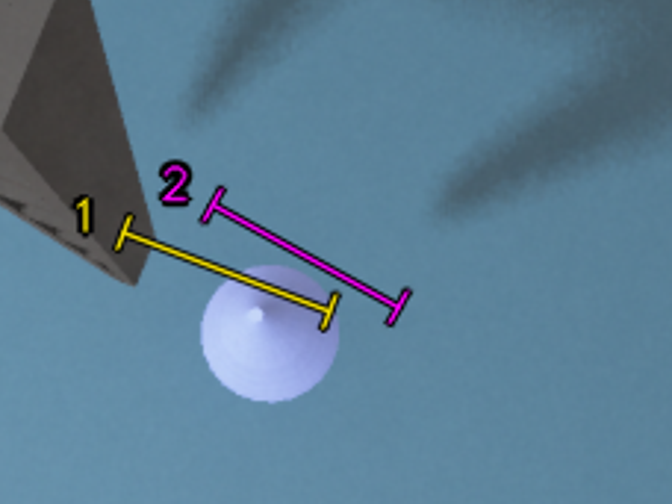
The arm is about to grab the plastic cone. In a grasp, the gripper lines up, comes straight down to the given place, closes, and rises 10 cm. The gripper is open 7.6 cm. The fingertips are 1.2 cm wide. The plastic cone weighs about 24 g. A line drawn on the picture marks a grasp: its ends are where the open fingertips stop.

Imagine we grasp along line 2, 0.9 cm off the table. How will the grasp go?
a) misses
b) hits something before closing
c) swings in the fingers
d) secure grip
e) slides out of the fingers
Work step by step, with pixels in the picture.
Open fingertips: (212, 204) and (398, 307)
Way in: clear.
Between the pads: nothing. They close 0.4 cm to the side of it.
Answer: a
